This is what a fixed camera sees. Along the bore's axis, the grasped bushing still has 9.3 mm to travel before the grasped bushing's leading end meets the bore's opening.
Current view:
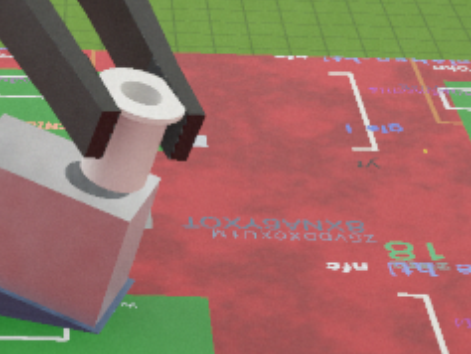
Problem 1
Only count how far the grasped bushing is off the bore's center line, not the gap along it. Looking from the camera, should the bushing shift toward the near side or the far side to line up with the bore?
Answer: Far side

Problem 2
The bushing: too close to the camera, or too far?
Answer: Too close

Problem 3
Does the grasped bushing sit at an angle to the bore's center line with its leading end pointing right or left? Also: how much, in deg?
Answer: left, 1.3°

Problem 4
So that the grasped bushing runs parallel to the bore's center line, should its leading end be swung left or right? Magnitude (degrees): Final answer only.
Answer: right, 1.3°

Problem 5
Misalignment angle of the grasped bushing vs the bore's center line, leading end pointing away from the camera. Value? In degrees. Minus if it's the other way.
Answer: 2.3

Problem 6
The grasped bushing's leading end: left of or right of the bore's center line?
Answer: right

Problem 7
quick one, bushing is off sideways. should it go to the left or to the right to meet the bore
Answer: to the left

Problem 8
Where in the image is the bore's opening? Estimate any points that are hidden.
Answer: [98, 179]

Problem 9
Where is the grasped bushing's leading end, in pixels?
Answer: [113, 173]

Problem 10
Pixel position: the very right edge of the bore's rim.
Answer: [131, 190]

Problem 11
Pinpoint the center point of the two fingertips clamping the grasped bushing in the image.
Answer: [145, 136]

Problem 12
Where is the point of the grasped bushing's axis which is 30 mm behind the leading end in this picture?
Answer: [141, 93]

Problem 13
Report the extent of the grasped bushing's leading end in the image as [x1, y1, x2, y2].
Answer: [80, 153, 145, 192]

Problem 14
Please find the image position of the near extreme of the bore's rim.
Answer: [92, 195]

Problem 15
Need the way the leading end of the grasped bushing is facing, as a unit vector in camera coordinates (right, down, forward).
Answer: [-0.27, 0.83, 0.49]

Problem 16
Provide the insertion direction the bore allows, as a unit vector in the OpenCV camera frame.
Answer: [-0.26, 0.85, 0.46]

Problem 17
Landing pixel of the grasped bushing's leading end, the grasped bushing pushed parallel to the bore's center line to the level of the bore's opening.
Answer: [105, 197]

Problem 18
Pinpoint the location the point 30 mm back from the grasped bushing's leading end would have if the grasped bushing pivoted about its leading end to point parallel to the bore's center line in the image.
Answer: [139, 90]
